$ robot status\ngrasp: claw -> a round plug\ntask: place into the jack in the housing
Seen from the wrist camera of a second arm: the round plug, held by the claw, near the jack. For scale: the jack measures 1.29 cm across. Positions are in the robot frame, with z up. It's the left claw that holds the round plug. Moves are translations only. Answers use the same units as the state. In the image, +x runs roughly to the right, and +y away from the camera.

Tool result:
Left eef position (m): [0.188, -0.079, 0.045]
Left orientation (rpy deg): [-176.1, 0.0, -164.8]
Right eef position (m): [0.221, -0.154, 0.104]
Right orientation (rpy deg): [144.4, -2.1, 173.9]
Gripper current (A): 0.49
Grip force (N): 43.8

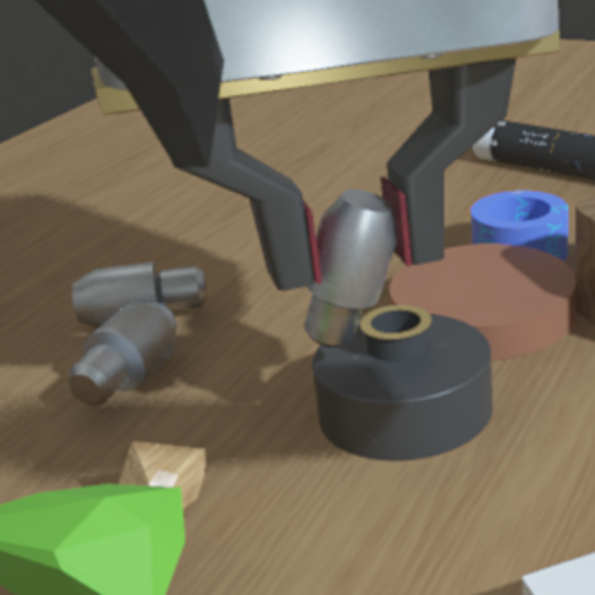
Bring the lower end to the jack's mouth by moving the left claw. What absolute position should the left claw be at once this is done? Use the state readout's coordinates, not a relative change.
[0.205, -0.070, 0.043]
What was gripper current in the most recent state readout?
0.49 A
